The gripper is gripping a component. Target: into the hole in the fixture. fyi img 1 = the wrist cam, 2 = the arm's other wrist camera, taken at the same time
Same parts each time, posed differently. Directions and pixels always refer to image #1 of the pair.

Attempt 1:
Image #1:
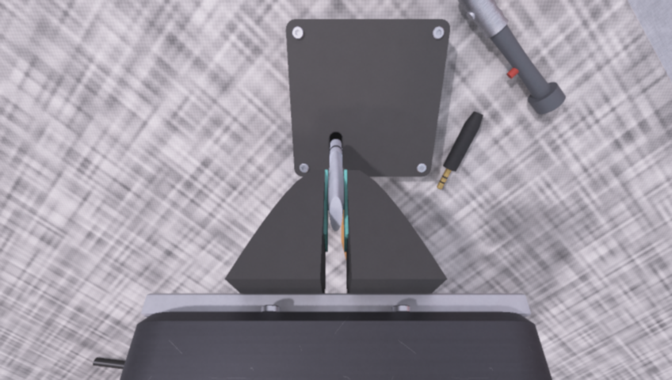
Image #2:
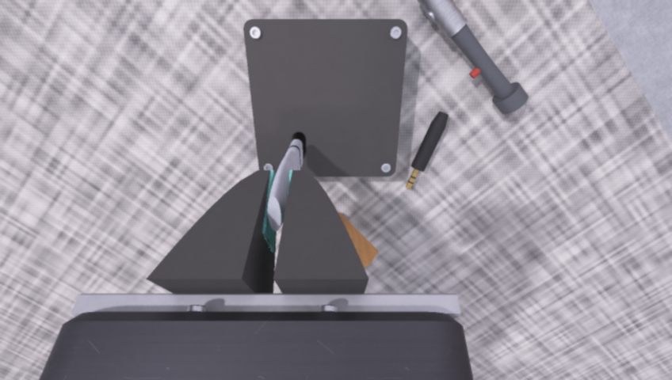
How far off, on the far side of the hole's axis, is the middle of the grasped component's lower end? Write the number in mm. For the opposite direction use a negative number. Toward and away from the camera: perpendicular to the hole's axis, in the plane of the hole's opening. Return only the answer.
0
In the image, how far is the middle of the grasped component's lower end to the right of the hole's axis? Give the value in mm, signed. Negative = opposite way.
0
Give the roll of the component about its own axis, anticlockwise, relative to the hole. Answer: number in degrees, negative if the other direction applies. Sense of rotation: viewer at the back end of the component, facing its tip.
0
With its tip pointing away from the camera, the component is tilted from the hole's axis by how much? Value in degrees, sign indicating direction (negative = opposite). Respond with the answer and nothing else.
0
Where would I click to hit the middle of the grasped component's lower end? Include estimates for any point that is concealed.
(335, 152)

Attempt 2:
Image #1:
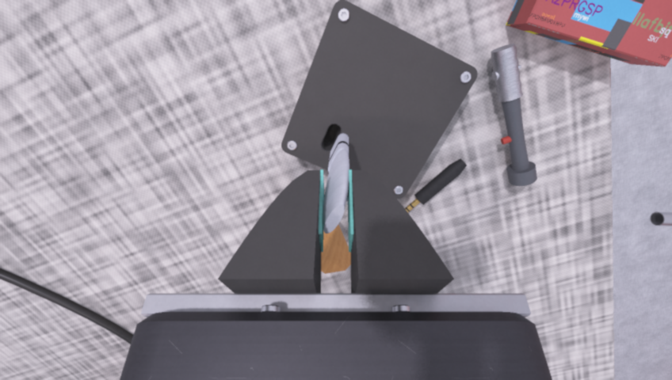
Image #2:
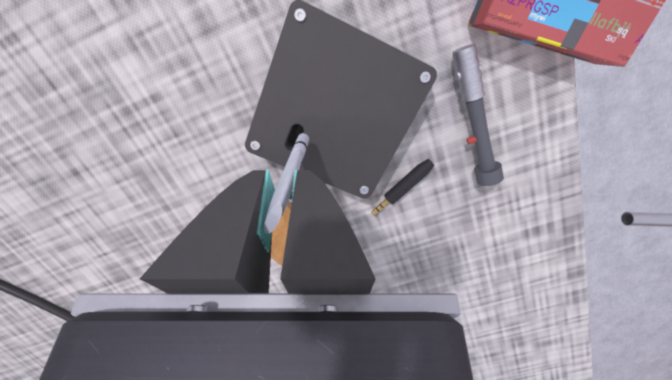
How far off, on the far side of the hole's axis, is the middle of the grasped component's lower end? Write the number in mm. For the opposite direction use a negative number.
1
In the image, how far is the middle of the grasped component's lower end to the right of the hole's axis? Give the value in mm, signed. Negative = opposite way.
4
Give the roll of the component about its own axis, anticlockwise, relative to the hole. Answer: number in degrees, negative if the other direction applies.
-2
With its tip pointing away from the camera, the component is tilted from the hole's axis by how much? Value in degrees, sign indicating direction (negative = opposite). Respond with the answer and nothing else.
-4
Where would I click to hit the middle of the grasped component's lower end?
(339, 145)

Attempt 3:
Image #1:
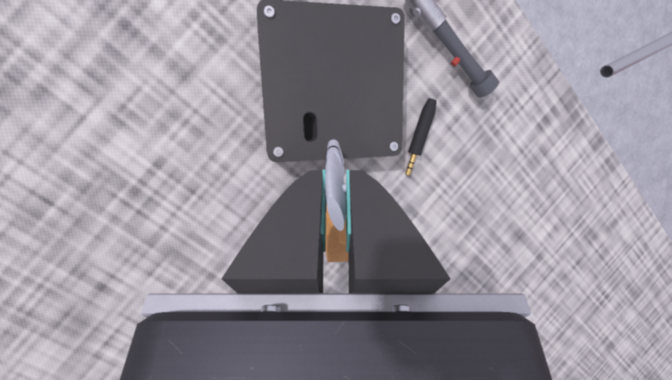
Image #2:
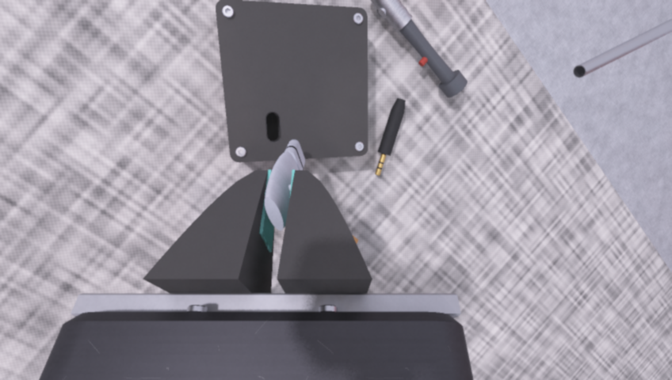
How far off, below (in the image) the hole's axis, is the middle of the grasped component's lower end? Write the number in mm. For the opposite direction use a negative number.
12
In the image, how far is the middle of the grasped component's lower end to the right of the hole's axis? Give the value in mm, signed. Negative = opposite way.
10
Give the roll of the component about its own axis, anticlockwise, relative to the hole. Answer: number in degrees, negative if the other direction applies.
17
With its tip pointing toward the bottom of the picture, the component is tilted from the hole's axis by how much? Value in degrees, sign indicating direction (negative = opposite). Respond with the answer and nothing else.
-13
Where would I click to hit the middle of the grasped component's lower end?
(335, 152)

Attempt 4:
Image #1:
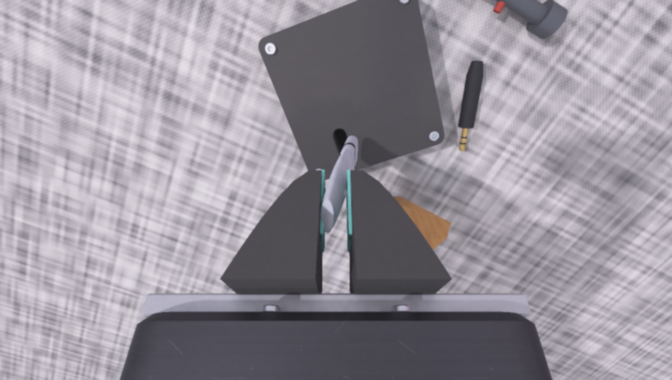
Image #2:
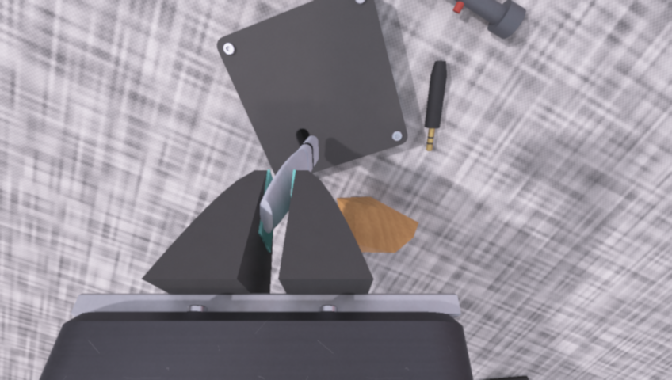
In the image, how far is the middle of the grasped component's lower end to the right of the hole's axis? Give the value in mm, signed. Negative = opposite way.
5
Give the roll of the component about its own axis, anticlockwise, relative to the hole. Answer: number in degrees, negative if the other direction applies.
-19
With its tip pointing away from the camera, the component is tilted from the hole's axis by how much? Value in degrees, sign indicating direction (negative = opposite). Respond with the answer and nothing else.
-2
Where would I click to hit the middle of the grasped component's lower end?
(352, 148)

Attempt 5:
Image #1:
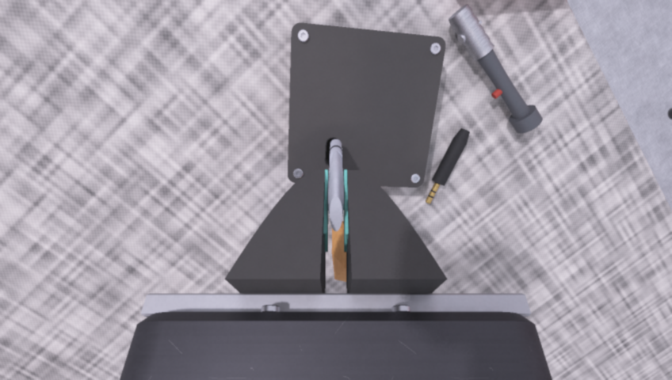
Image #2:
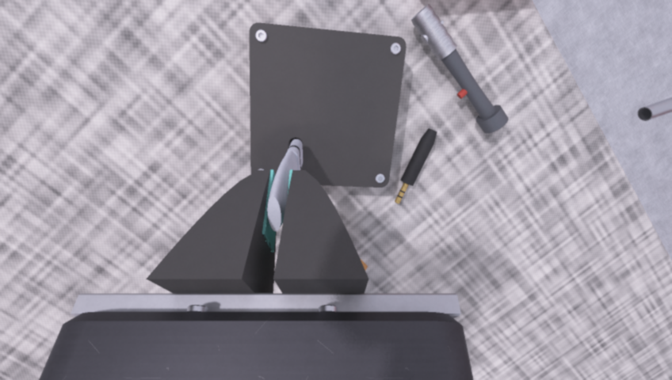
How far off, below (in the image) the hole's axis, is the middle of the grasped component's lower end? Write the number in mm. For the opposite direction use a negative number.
-1
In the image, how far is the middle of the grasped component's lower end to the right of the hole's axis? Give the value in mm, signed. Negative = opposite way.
1
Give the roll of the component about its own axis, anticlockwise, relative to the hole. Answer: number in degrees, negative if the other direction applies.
5
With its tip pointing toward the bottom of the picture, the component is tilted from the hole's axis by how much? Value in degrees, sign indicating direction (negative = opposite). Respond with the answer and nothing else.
-7
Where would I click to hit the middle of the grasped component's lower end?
(335, 152)

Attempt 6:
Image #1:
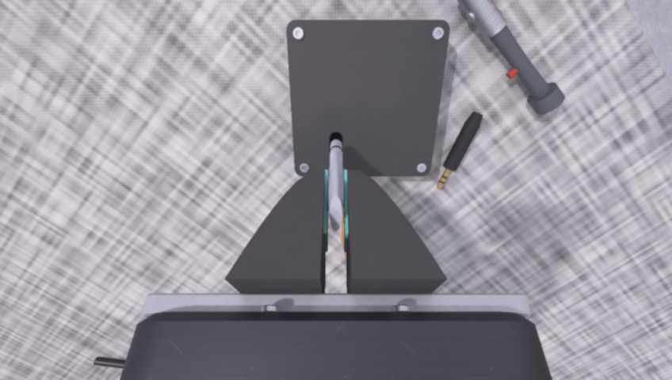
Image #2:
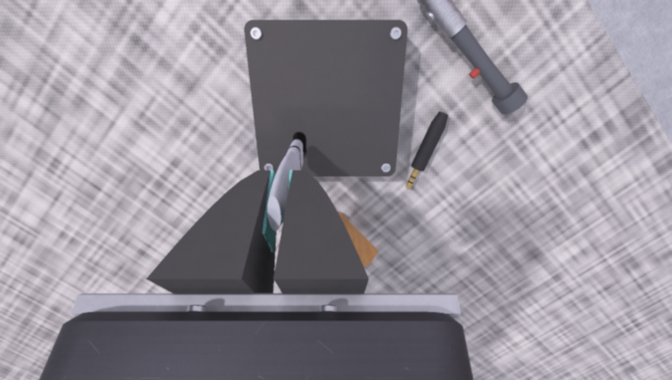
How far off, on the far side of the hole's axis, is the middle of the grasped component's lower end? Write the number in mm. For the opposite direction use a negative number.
0
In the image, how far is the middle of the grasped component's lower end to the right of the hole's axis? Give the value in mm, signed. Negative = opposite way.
0
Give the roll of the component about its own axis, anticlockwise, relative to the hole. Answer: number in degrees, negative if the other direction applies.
0
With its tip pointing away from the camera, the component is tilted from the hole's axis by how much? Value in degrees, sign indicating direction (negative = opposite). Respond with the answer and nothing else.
0
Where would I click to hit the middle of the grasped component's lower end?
(336, 152)
